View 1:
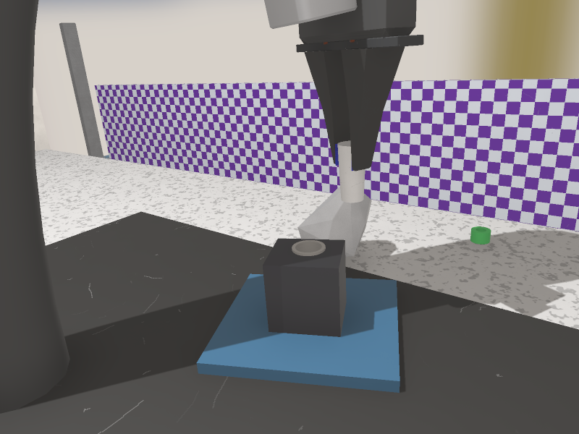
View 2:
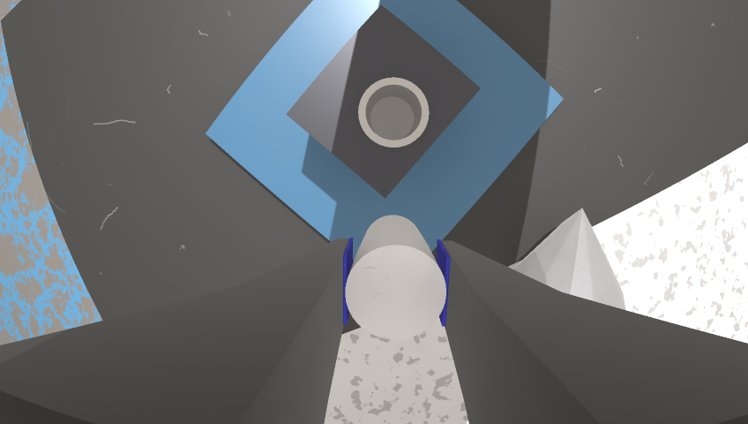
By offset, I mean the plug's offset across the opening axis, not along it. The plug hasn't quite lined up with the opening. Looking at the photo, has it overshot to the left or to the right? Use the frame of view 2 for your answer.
It has overshot to the left.
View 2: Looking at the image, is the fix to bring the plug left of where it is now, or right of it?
The fix is to bring it right.
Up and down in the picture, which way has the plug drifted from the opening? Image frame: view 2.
Down
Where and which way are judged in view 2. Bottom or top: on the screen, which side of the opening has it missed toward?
bottom
